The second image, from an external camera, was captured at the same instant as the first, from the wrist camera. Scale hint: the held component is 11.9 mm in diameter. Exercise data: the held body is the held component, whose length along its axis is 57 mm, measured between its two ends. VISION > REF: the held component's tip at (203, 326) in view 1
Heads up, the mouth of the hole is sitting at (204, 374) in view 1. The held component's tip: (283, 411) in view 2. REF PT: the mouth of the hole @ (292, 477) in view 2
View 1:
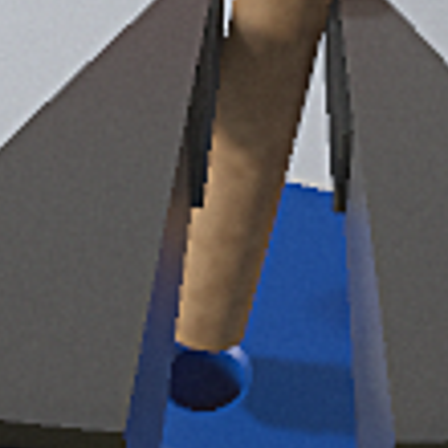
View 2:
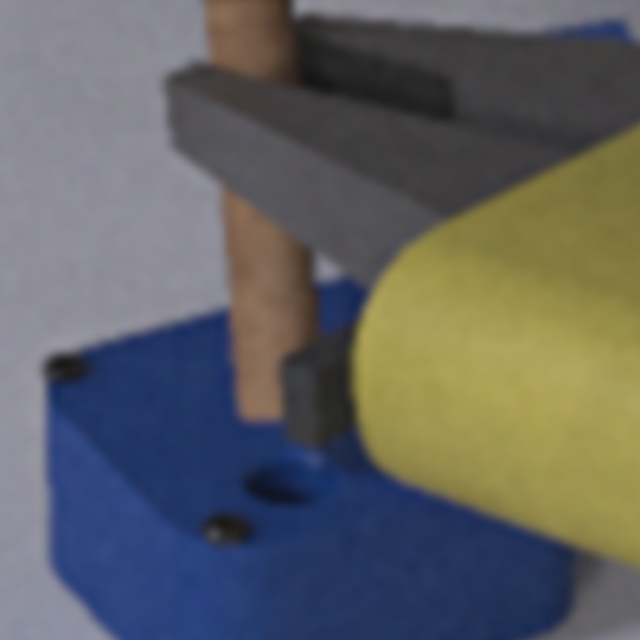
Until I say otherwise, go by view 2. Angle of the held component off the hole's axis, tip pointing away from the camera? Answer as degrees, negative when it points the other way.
-21
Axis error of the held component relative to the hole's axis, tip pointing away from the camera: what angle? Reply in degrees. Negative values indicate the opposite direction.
-21
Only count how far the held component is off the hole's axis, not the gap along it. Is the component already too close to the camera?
No
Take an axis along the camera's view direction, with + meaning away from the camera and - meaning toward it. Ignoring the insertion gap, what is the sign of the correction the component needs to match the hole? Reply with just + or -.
-
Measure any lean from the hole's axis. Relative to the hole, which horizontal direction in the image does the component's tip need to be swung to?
Left
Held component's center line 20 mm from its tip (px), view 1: (232, 206)
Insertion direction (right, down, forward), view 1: [0.00, 0.85, 0.52]
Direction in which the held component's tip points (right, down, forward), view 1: [-0.21, 0.95, 0.23]
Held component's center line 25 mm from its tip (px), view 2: (268, 228)
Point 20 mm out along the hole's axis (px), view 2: (291, 350)
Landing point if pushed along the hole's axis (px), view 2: (284, 473)
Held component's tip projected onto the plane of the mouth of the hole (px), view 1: (205, 365)
